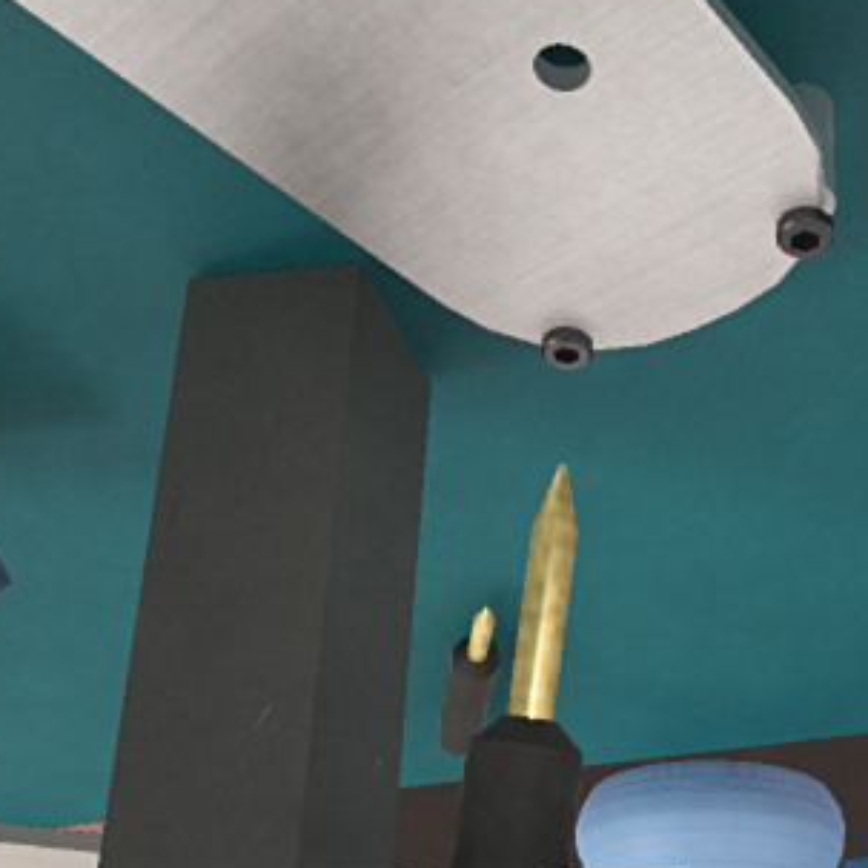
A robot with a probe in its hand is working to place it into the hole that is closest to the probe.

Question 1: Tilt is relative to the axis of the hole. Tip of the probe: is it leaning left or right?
Right.

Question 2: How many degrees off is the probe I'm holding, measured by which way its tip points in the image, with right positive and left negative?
5°

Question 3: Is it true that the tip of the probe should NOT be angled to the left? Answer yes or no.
no

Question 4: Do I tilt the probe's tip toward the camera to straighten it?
No.

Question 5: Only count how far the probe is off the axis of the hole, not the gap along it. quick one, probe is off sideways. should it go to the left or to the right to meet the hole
to the left

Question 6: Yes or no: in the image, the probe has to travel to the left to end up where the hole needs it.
Yes

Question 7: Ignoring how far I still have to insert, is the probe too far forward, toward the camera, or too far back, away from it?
It's too far back.

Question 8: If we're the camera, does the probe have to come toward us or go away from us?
toward us
